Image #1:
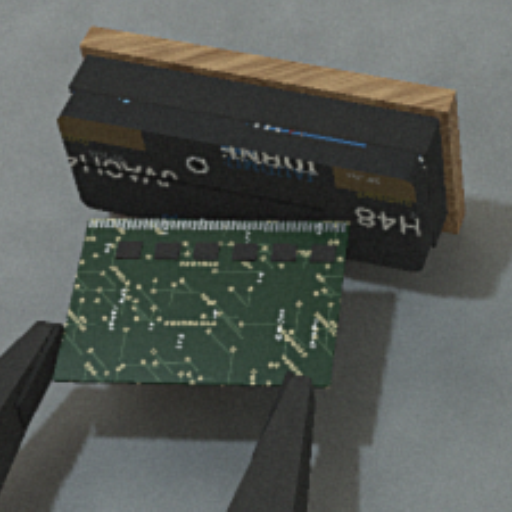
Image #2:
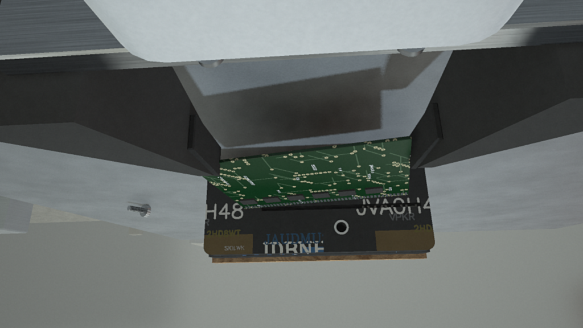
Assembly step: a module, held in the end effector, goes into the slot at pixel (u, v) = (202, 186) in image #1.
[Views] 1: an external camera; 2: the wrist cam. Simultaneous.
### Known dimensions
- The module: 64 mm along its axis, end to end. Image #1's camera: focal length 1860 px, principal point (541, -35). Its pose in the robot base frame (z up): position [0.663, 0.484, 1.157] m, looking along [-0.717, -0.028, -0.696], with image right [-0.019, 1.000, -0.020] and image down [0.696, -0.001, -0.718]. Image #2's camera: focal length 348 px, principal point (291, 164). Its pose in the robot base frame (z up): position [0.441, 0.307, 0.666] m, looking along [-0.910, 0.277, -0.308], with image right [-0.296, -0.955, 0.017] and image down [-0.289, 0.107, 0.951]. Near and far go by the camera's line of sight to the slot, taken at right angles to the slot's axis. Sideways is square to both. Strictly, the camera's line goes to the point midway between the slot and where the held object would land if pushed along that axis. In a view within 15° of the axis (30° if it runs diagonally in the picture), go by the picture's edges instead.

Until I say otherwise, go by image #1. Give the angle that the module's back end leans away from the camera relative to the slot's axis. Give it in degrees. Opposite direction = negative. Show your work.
If it were straight, the module would be seen about 57° from end-on
It's seen about 60° from end-on
Its back end leans 60 - 57 = 3° away from the camera, so its leading end points towards the camera
=> +3
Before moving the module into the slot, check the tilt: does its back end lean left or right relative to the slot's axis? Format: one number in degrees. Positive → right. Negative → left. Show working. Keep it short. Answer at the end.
Leading end at (219, 221)
50 mm back along its center line: (197, 346)
If it were straight, that would be at (165, 333)
The difference has a component of 34.2 px right
At about 2.92 px/mm, that's 34.2 / 2.92 = 11.7 mm
Its back end leans asin(11.7 / 50) = 14° that way, so its leading end points left
=> +14
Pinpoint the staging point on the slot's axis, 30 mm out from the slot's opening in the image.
(170, 250)
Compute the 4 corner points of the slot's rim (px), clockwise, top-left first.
(84, 162), (321, 207), (322, 212), (85, 166)
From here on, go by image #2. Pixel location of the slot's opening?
(340, 206)
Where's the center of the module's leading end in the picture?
(321, 200)
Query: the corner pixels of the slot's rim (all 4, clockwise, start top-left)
(264, 207), (418, 202), (418, 206), (264, 211)
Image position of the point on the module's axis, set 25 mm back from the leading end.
(312, 185)
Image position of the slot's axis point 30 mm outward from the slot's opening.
(343, 196)
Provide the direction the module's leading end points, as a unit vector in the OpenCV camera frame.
[0.27, 0.41, 0.87]
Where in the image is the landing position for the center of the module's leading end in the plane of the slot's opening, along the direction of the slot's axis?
(321, 205)
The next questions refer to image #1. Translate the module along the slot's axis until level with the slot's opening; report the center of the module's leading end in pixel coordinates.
(231, 194)
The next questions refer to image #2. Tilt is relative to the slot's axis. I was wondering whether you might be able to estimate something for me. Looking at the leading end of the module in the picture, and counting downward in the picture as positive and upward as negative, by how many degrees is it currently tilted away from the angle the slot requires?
+7°
